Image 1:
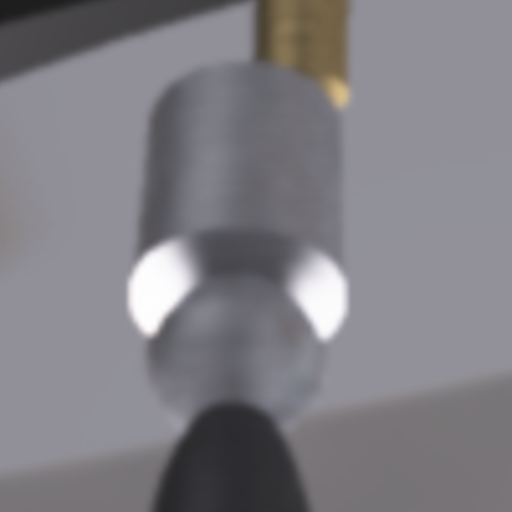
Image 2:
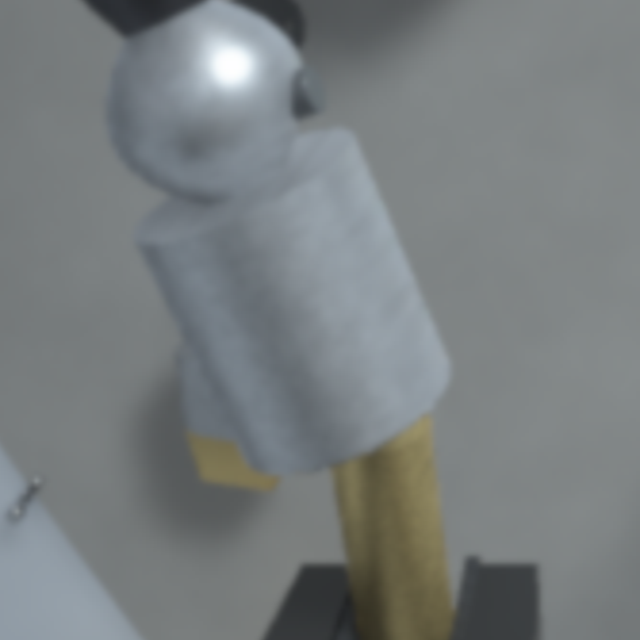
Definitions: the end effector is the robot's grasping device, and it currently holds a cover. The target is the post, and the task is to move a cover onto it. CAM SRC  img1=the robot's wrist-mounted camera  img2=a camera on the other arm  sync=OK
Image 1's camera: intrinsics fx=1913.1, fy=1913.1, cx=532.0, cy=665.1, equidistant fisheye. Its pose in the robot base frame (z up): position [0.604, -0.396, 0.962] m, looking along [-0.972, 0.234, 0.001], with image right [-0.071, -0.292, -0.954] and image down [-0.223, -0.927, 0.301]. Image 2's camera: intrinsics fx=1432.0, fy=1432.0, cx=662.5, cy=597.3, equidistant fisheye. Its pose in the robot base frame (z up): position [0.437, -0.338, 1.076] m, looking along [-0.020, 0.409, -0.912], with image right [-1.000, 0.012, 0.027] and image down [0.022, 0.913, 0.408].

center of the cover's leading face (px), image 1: (246, 130)
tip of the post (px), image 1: (299, 94)
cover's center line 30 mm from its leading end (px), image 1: (234, 398)
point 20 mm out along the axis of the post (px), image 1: (293, 297)
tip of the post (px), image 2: (376, 423)
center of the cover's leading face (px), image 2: (347, 411)
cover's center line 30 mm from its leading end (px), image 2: (184, 54)
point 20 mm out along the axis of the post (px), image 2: (346, 195)
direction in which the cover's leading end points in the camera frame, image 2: [0.29, 0.77, 0.57]
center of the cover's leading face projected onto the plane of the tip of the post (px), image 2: (353, 455)
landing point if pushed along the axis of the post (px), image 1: (247, 91)
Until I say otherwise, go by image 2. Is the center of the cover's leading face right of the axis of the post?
no
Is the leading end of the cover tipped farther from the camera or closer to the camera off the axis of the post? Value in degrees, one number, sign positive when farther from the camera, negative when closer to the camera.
-7
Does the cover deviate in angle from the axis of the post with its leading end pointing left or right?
right
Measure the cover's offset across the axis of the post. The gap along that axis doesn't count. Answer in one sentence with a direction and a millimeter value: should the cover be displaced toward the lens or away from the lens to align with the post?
It should be displaced 4.0 mm away from the lens.
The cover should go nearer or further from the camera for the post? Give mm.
Further, 4.0 mm.
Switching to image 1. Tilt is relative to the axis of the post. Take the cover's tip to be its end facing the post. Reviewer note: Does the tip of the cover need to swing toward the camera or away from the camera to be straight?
The tip needs to swing 17° toward the camera.
